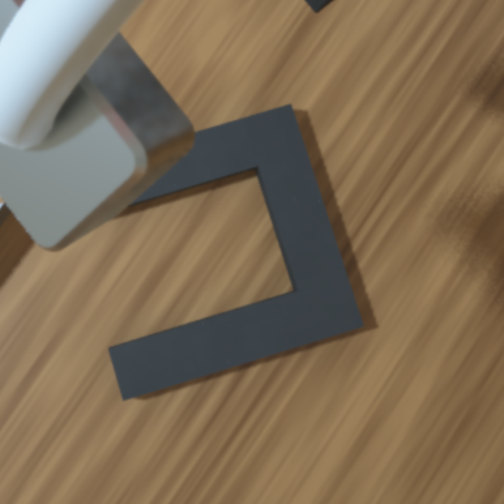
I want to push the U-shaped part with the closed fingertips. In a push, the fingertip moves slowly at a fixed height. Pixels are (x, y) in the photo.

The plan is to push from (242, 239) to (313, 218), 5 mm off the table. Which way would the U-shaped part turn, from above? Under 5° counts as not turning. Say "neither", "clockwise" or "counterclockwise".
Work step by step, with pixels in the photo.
In the photo, it goes mostly right.
The center of mass is at (227, 243).
The push's line passes through the center of mass.
Pushing right, through the center of mass, slides it with almost no turn.
Answer: neither
